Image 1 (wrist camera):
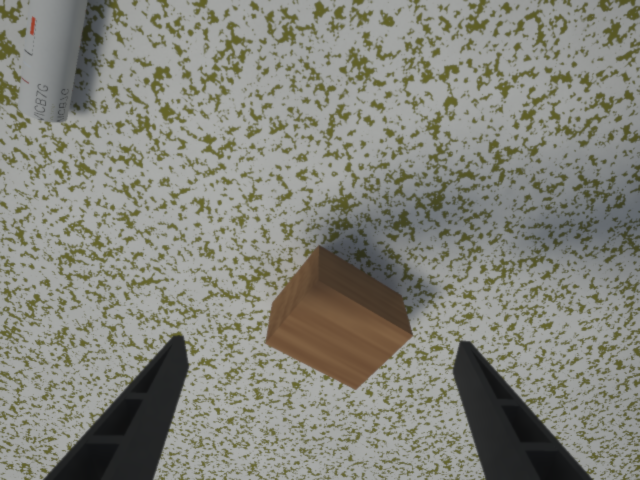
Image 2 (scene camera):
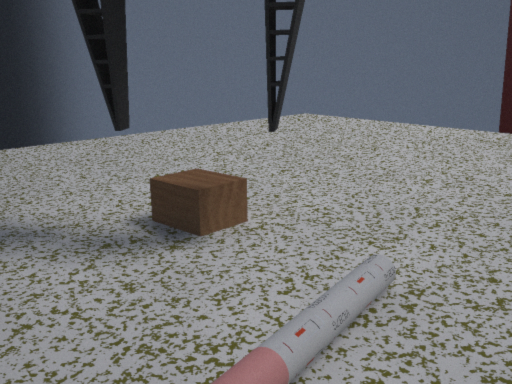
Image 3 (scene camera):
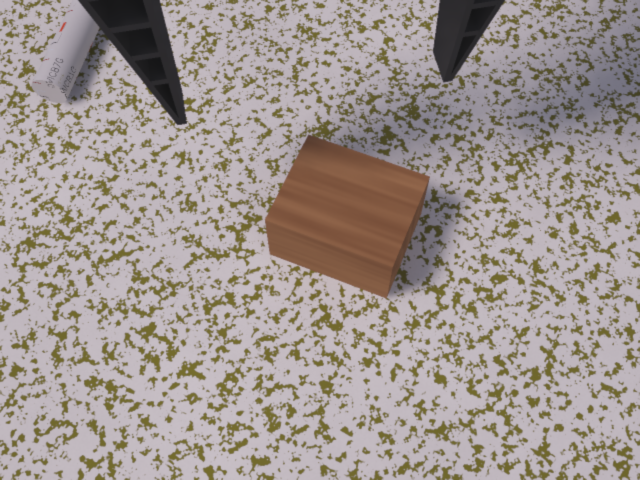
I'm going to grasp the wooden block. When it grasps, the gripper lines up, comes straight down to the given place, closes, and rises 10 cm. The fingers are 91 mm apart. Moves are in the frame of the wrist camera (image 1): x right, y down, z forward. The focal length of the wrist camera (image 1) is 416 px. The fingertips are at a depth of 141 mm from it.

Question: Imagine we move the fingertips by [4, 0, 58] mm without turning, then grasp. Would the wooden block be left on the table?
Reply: No
